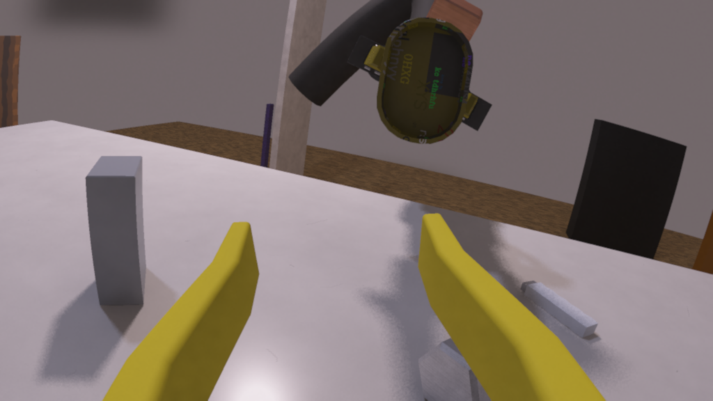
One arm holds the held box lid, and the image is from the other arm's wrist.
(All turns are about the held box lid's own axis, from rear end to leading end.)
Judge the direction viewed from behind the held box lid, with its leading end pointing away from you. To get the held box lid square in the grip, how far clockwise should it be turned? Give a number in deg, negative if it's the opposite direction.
-18

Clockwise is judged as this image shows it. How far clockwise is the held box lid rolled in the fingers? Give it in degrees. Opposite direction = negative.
-18
